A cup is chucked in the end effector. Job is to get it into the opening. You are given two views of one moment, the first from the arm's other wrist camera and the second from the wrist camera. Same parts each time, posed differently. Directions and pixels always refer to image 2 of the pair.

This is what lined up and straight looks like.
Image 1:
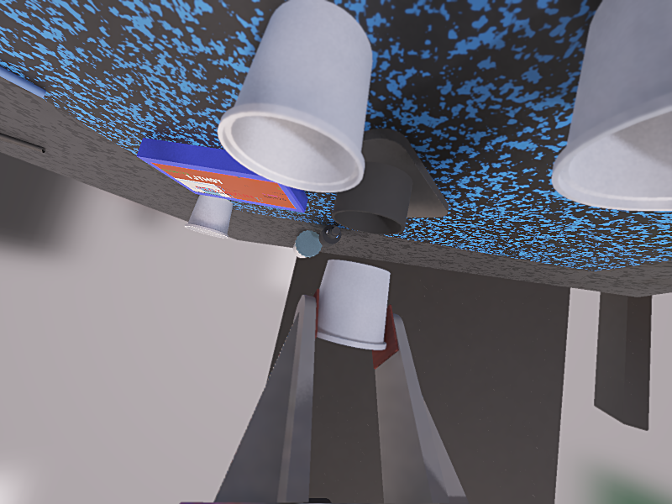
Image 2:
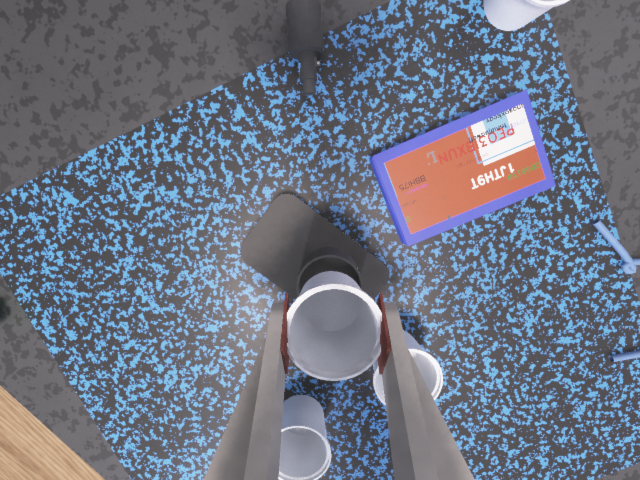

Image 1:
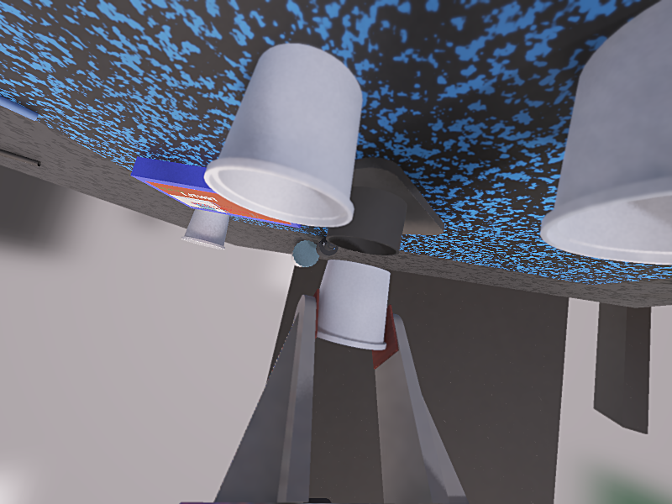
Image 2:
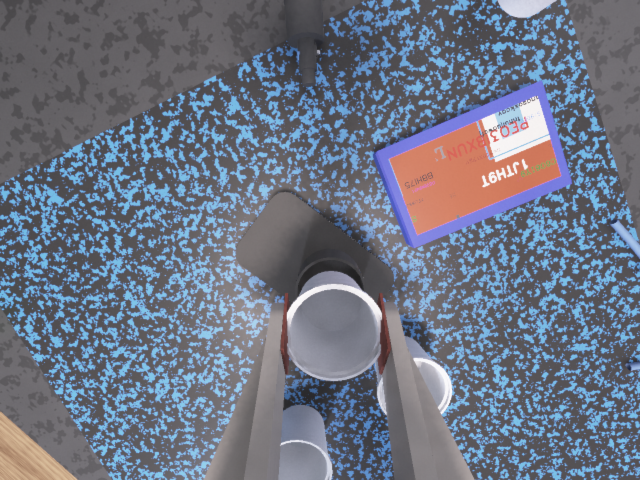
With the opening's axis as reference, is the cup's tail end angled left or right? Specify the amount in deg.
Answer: right, 0.1°

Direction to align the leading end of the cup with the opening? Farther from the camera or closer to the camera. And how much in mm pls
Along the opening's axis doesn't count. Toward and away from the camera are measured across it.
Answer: closer, 1.1 mm

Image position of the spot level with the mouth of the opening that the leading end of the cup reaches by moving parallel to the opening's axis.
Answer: (330, 294)

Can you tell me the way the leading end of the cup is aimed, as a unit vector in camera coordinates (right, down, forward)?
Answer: [0.00, -0.16, 0.99]

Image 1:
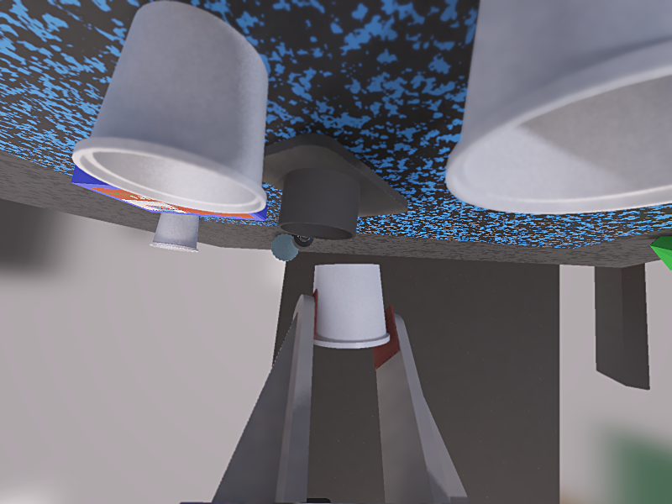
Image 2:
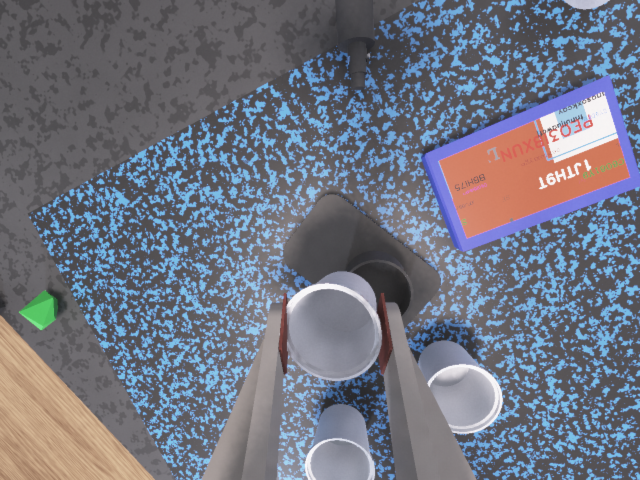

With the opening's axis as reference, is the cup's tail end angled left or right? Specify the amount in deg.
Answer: left, 7.1°

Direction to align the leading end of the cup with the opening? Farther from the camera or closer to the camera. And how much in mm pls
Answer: farther, 1.2 mm

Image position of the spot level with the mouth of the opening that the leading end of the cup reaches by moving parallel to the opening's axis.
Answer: (344, 293)

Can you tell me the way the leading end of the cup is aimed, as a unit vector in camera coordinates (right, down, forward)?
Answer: [0.23, -0.15, 0.96]

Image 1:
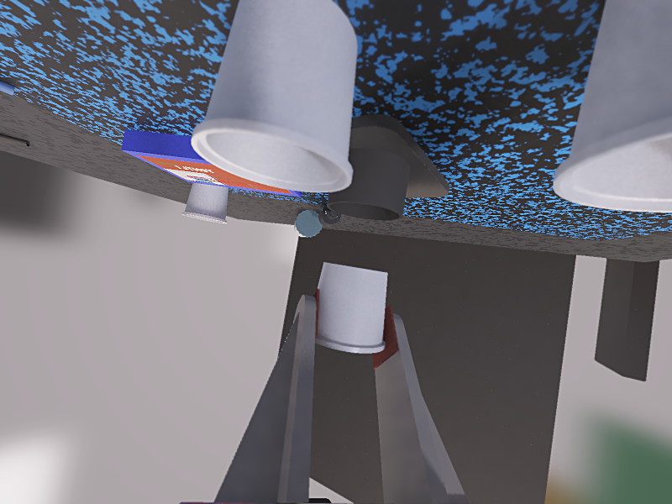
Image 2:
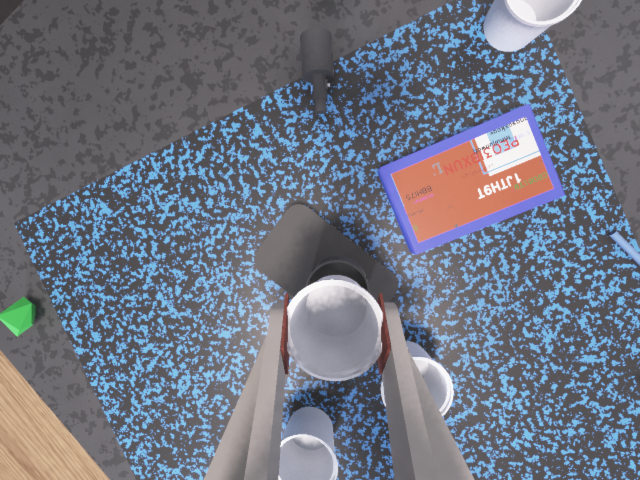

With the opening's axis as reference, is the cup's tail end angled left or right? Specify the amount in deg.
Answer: 0.0°

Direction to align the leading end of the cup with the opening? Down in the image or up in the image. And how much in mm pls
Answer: up, 0.7 mm

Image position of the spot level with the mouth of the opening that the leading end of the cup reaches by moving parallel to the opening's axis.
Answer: (337, 293)

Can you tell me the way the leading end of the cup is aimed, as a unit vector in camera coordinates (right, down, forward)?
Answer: [0.08, -0.06, 1.00]

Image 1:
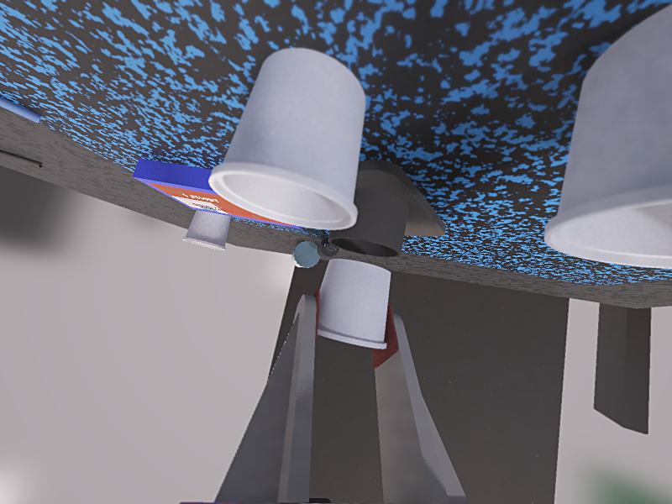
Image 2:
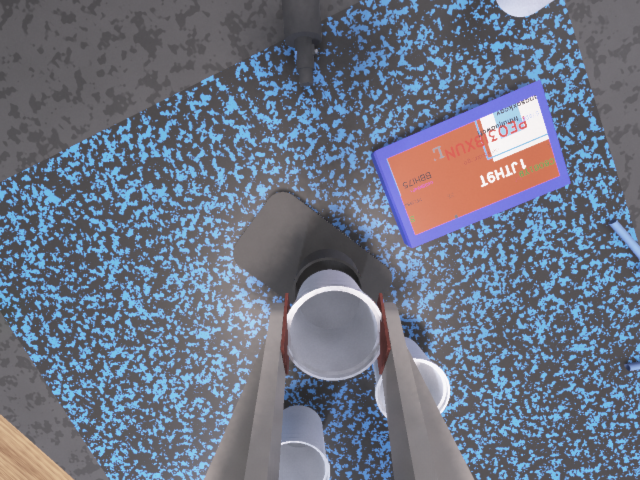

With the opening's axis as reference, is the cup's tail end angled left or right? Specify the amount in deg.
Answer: right, 1.3°

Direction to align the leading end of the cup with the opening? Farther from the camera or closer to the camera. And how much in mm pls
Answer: closer, 0.4 mm

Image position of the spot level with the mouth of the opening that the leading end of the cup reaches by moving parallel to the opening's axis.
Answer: (328, 293)

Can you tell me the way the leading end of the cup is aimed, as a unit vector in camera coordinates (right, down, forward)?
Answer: [-0.03, -0.20, 0.98]

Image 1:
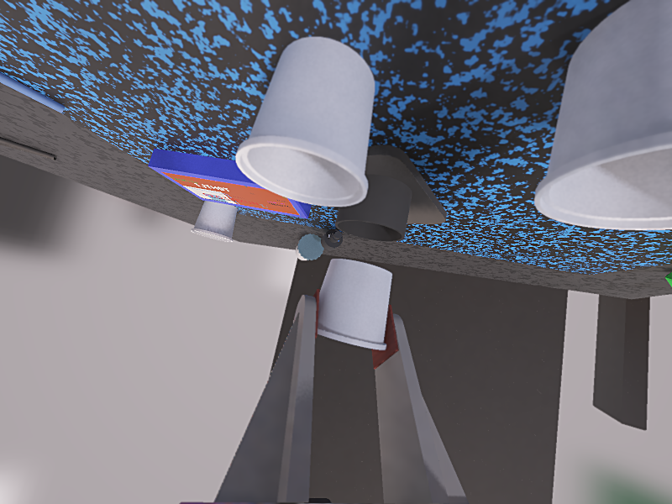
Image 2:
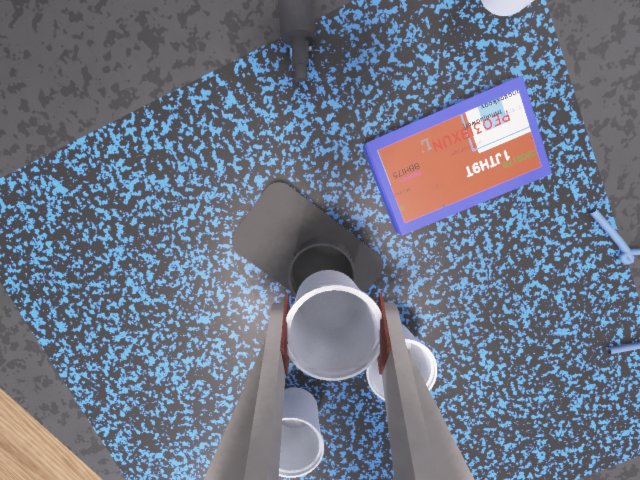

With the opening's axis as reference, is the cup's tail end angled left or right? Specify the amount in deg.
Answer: right, 2.7°

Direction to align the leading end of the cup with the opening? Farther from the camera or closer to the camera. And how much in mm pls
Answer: closer, 6.1 mm

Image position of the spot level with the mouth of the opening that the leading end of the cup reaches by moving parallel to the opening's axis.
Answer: (327, 287)

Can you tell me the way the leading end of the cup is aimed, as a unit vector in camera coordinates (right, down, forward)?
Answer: [-0.05, -0.19, 0.98]
